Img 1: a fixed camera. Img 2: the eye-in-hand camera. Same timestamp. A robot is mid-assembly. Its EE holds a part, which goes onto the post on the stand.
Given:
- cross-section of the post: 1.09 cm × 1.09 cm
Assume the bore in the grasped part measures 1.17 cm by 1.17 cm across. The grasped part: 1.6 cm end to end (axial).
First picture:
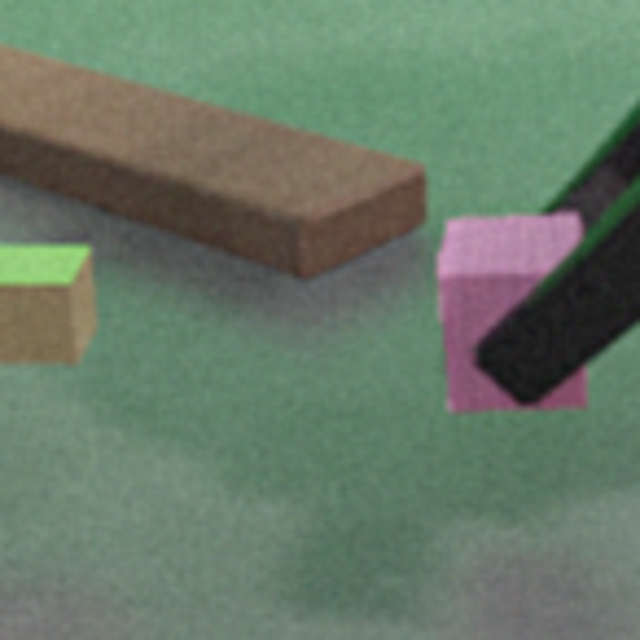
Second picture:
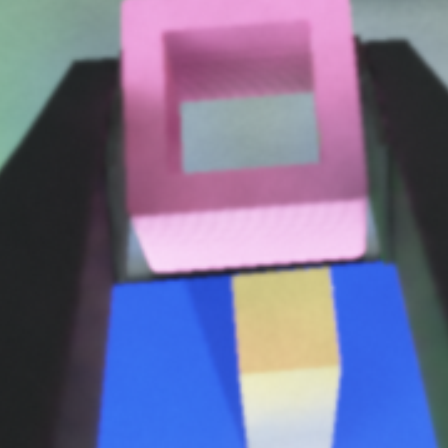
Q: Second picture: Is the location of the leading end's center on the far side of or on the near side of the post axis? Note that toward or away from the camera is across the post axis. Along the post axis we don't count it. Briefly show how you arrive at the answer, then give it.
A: The second picture: leading end at (251, 161), post at (285, 320)
The first picture: leading end at (447, 314), post at (83, 305)
Let g be the gap along the axis, d the offset away from the second picture's camera, and s the offset to the right in the second picture
s ≈ -2.8 mm
In the second picture it looks 13.2 mm out along the axis: 0.27 g + 0.96 d + 0.03 s = 13.2
In the first picture it looks 44.0 mm out along the axis: 0.97 g + 0.09 d - 0.23 s = 44.0
Solving: g = 44.6 mm, d = 1.3 mm
=> far side

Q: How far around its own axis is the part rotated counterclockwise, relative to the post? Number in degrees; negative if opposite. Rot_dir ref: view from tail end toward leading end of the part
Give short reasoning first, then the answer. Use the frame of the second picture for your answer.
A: Across its leading end, its midline runs from (147, 169) to (355, 153)
Matched to the post, that would run from (147, 172) to (355, 151)
So it's rolled about 1° clockwise
=> -1

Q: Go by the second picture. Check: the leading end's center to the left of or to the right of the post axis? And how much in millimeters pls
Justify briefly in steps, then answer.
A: Leading end at (251, 161), post at (285, 320)
Gap along the axis ≈ 44.7 mm
Pushed straight on, it lands at (259, 308)
Its miss has a component of 25.3 px left
Scale that way ≈ 9.07 px/mm
Offset = 25.3 / 9.07 = 2.8 mm
=> 2.8 mm left

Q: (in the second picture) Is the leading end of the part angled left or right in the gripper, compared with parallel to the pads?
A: right

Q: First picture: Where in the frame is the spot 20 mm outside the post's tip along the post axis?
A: (242, 308)

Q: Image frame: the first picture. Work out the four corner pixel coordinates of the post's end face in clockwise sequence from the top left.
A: (89, 247), (97, 326), (76, 365), (69, 283)

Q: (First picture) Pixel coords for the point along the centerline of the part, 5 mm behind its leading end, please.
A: (489, 313)

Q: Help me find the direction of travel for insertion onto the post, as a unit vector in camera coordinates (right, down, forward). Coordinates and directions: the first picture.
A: [-0.98, 0.00, 0.21]

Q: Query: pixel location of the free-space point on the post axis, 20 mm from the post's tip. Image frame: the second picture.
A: (284, 264)

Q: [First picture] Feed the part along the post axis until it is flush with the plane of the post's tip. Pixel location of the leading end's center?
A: (89, 307)
